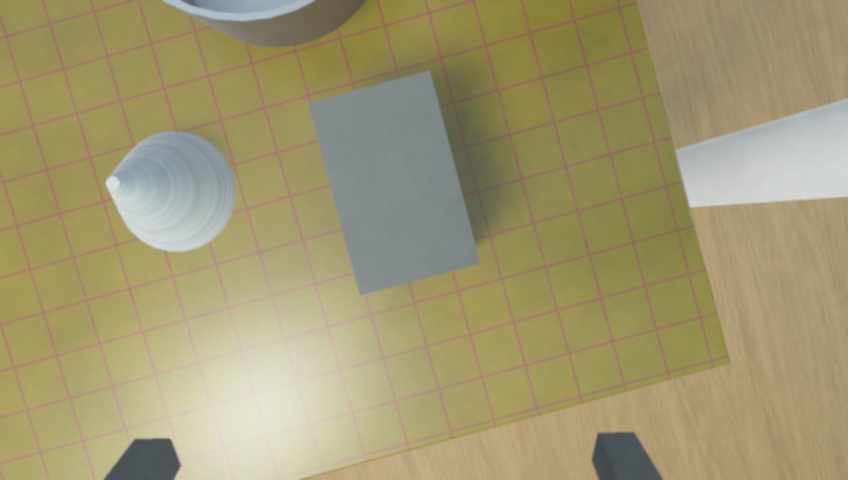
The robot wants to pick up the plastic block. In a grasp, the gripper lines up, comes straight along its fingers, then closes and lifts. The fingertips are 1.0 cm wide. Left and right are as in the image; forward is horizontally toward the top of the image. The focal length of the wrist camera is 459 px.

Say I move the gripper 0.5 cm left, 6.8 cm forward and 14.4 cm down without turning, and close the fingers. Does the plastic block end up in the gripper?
Yes.

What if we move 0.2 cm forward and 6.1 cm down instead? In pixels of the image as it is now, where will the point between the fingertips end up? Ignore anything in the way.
[399, 362]

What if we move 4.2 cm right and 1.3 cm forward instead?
[569, 392]

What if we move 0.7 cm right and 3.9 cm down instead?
[419, 388]

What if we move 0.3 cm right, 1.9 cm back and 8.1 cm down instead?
[410, 397]
